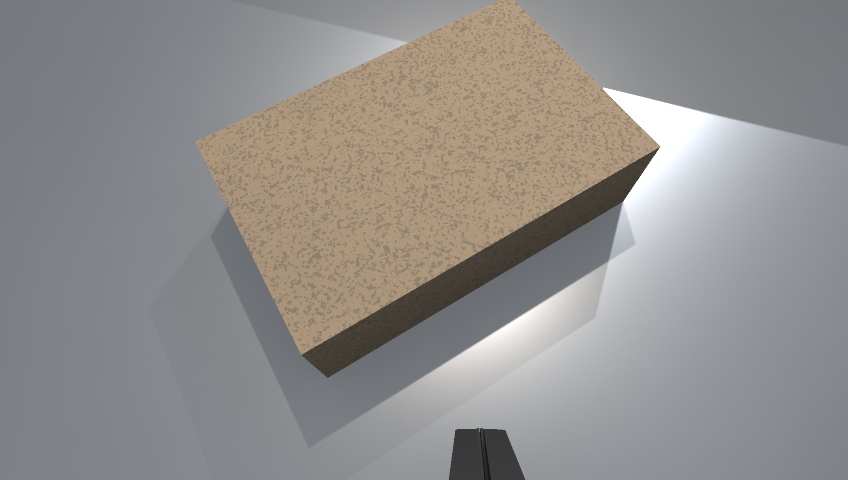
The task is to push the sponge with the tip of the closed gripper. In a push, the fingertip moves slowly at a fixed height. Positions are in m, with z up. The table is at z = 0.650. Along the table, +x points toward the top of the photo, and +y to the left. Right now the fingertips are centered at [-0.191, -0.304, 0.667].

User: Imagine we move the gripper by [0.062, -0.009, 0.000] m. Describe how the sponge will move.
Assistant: It slides, and turns counterclockwise by about 15° (seen from above).

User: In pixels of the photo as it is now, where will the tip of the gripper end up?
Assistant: [501, 206]

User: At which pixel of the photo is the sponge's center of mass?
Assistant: [425, 173]

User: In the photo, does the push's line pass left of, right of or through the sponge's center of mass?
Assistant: Right of it
